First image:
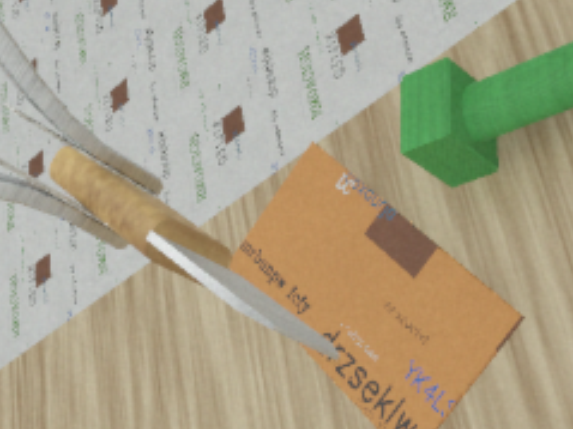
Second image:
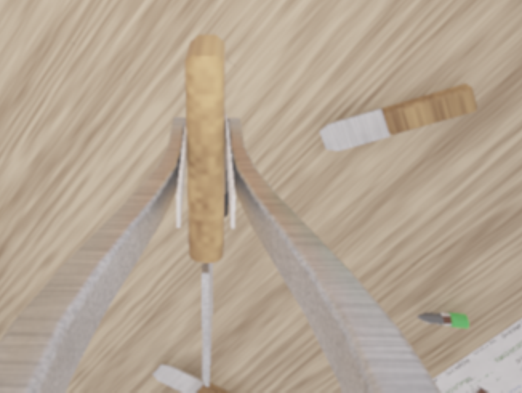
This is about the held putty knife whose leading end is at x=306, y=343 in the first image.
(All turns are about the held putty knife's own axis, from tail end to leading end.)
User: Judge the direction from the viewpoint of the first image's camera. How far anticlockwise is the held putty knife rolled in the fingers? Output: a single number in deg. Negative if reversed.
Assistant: +2.9

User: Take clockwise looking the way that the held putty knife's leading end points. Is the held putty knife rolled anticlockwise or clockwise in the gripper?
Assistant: clockwise
